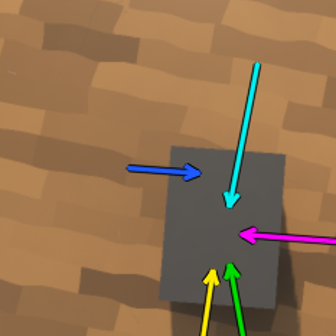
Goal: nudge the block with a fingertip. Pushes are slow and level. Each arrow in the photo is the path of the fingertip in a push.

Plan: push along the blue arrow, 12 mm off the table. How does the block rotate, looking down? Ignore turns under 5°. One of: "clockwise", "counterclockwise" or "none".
clockwise
